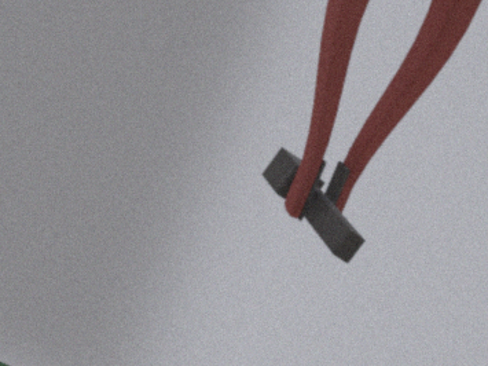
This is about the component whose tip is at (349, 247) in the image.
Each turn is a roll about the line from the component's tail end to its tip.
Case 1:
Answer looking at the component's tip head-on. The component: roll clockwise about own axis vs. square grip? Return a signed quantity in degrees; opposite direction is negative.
+14.4
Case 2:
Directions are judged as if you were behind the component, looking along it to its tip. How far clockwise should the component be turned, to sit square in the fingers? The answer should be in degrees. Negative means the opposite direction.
+14.4
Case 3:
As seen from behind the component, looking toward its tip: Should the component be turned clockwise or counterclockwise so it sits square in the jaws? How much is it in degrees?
clockwise, 14.4°
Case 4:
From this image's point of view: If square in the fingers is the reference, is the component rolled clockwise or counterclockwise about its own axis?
clockwise
